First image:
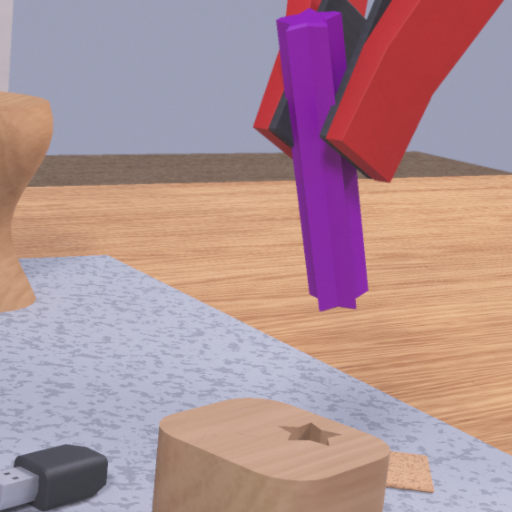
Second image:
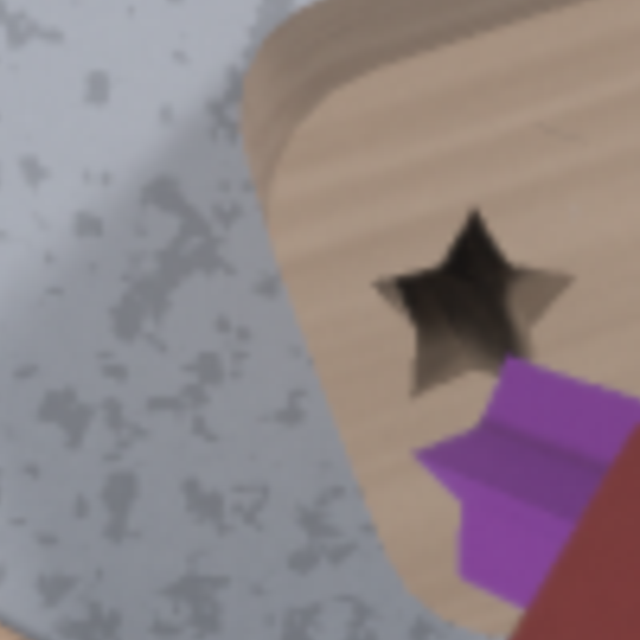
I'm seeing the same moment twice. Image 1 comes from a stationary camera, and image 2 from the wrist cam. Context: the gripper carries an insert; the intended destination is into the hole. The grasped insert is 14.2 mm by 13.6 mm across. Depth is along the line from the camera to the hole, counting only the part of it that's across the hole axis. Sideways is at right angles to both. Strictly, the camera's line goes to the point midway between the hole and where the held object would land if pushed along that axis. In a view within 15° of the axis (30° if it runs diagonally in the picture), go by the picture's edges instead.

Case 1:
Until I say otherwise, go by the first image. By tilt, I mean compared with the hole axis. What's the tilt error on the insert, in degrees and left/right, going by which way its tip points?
11° right

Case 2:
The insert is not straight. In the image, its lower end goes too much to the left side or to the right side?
right

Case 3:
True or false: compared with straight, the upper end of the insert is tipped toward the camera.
True

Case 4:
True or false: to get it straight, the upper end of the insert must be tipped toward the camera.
False

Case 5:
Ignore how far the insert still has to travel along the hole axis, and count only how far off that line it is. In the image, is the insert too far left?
No

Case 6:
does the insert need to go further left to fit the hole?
yes

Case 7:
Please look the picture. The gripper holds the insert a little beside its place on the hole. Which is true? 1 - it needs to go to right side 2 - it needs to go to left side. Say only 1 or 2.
2

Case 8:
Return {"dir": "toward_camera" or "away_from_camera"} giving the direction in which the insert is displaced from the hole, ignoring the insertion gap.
{"dir": "away_from_camera"}
